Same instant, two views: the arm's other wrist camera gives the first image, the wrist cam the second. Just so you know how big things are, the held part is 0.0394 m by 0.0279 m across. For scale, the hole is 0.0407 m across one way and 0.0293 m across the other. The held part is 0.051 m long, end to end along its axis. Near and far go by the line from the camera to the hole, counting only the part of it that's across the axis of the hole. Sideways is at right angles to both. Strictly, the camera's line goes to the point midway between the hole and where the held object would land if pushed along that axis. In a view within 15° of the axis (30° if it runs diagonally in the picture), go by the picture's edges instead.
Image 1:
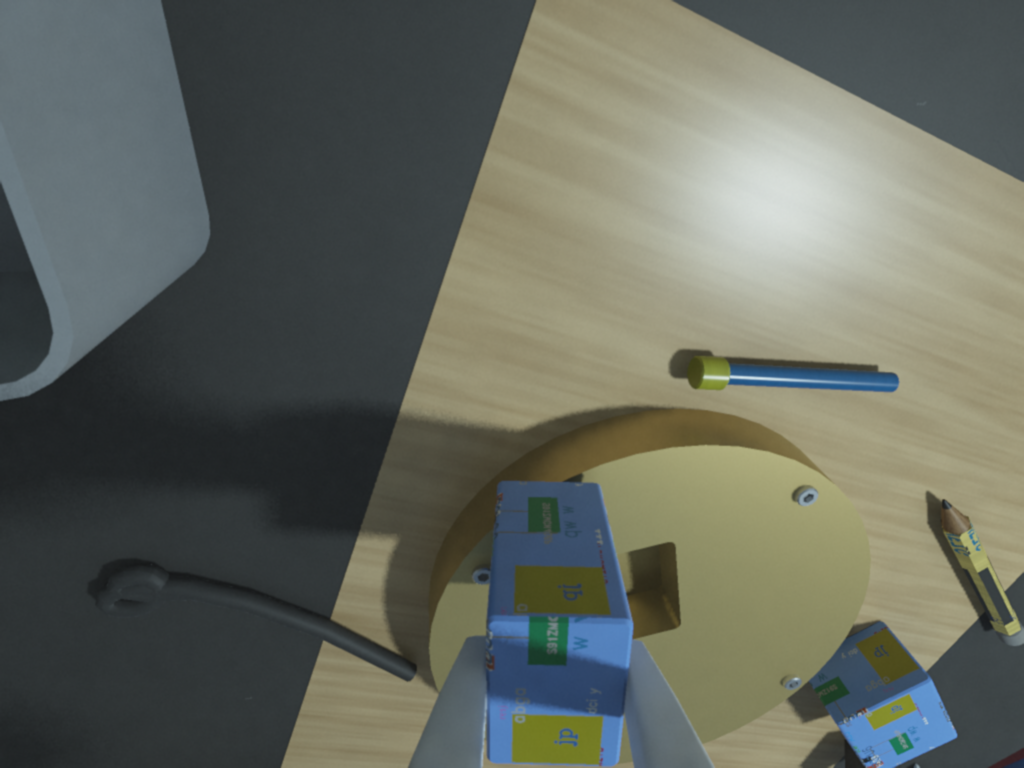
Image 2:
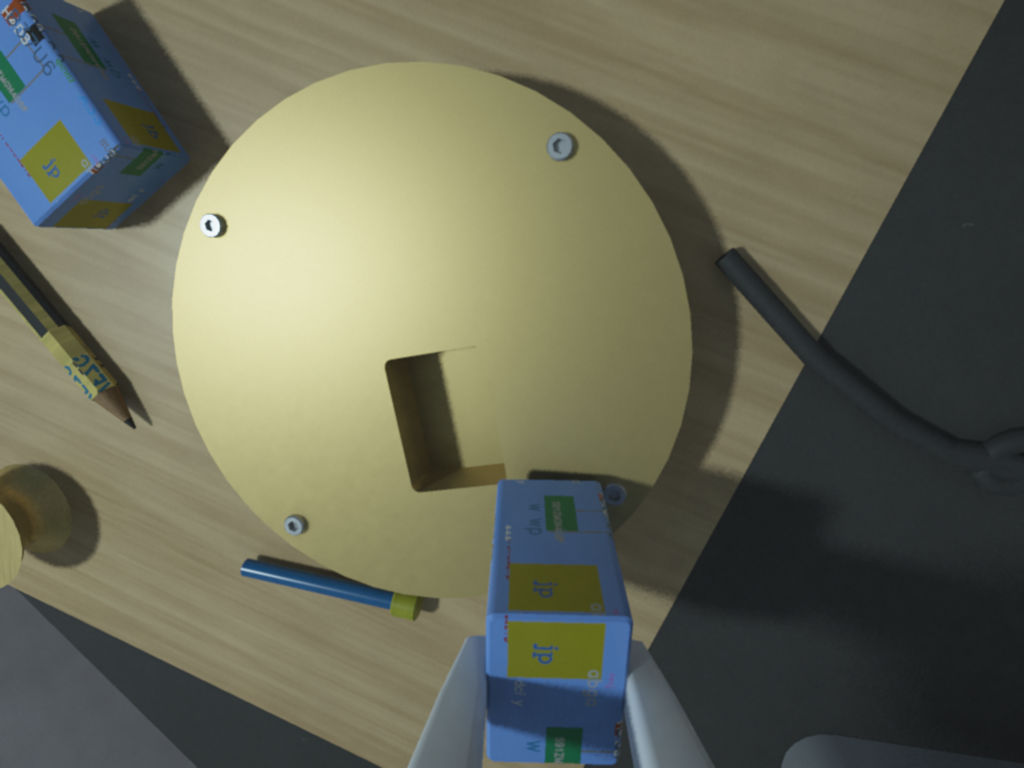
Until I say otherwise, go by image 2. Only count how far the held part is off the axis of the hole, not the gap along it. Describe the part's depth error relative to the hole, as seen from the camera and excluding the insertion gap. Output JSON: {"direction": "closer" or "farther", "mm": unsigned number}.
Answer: {"direction": "farther", "mm": 15.2}
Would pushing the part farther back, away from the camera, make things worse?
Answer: Yes
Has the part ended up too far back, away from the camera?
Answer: Yes
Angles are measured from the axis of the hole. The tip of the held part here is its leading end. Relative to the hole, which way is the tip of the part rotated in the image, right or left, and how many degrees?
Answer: Left, 11 degrees
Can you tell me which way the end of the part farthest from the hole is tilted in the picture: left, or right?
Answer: Right
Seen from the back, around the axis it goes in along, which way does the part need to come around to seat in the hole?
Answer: Counterclockwise
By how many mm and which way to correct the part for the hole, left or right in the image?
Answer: 41.0 mm left
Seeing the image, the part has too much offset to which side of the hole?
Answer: The right
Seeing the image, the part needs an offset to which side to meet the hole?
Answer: The left
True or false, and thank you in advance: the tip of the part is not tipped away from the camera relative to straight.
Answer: True
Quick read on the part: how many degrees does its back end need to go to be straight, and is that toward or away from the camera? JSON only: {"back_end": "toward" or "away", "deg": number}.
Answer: {"back_end": "toward", "deg": 3}
